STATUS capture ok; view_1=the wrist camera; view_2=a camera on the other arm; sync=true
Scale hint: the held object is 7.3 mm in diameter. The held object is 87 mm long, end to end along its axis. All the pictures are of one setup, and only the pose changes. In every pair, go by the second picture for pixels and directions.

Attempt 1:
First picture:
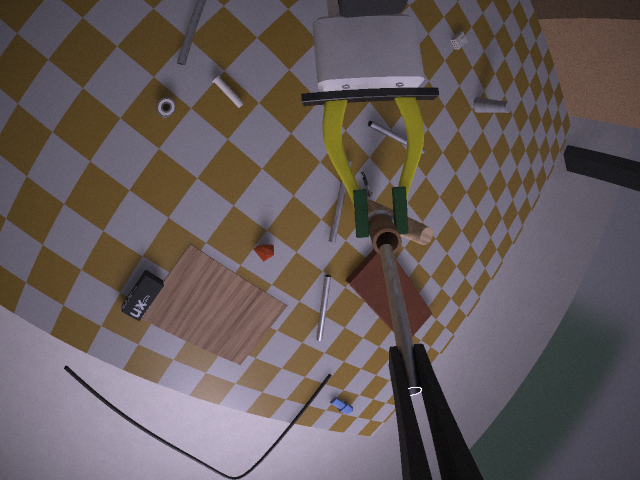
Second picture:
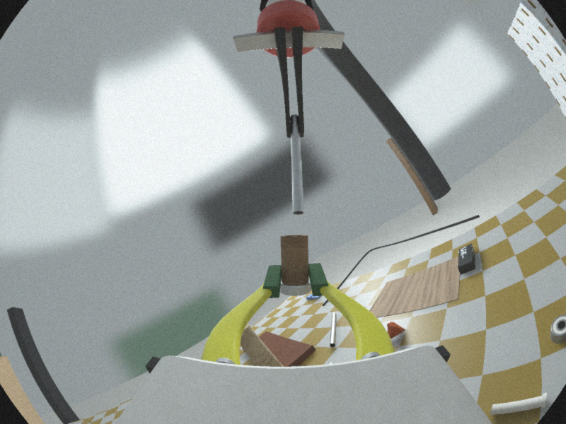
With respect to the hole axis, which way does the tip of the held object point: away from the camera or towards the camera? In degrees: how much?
17 degrees towards
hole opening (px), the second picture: (294, 235)
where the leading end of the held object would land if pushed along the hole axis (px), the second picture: (299, 235)

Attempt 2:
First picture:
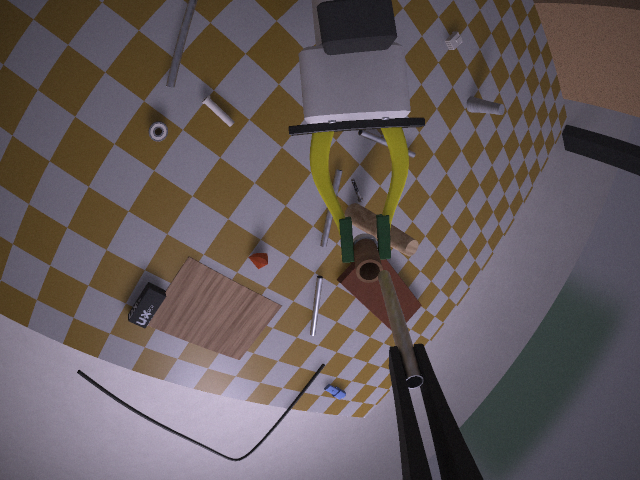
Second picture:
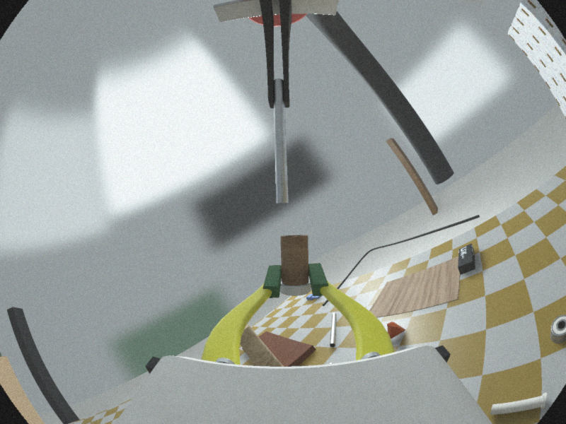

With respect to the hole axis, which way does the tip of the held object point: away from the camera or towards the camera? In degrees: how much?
4 degrees away
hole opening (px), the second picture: (294, 235)
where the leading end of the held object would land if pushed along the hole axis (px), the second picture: (283, 236)

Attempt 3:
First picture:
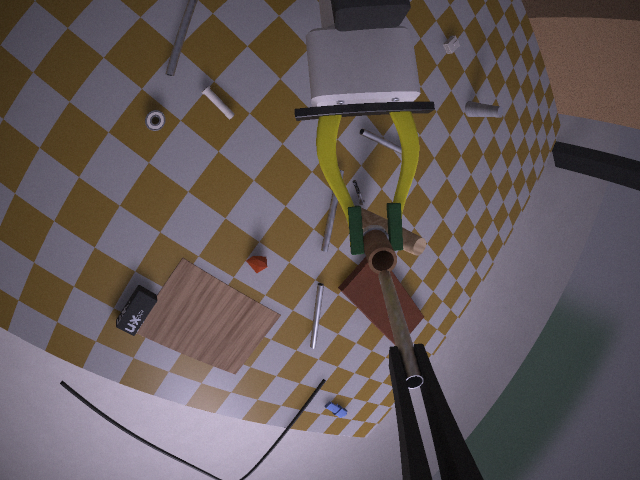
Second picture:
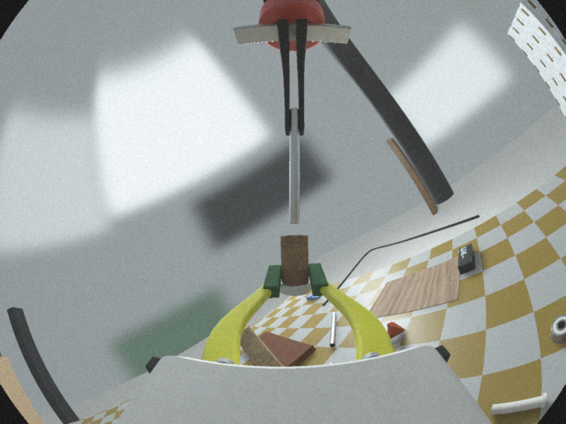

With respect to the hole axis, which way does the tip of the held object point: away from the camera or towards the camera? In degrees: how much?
0 degrees
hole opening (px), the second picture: (294, 235)
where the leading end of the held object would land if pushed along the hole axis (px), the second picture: (294, 235)

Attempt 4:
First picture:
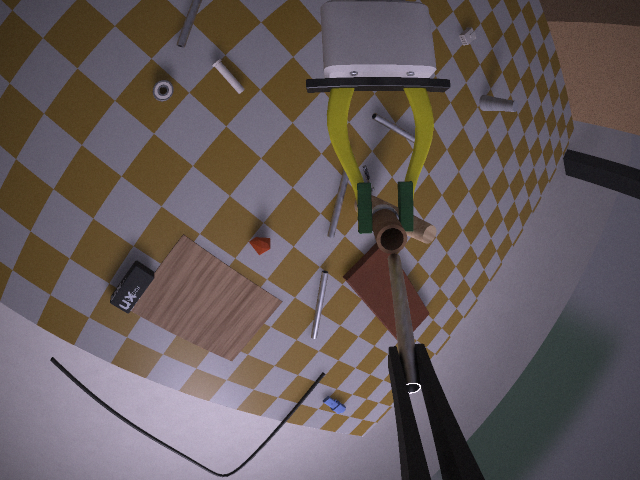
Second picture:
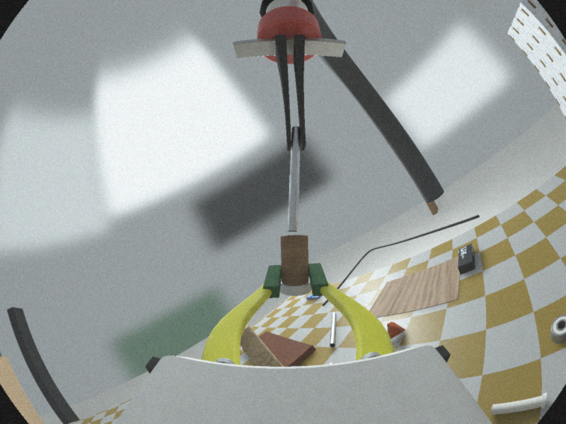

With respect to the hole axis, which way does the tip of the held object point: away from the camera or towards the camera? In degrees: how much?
10 degrees towards
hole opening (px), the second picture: (294, 235)
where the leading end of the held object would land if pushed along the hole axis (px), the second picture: (292, 235)

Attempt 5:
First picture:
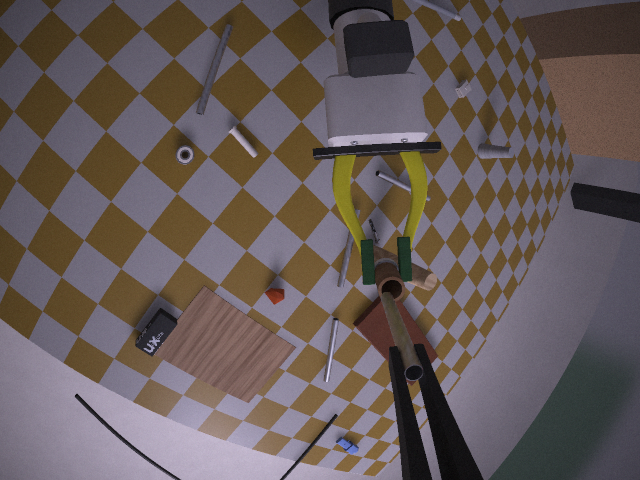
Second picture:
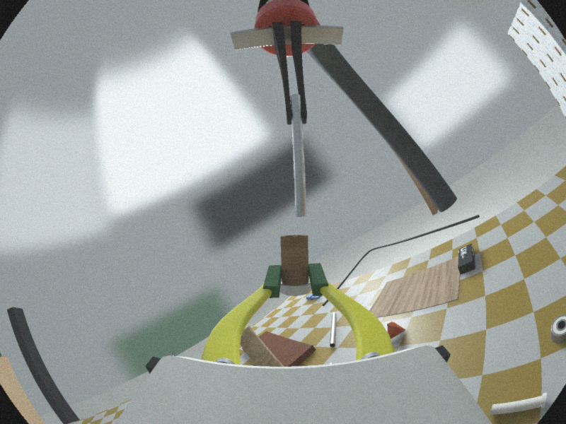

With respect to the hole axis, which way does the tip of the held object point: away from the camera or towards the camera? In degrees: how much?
4 degrees away
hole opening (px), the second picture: (294, 235)
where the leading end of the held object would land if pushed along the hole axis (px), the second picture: (301, 235)
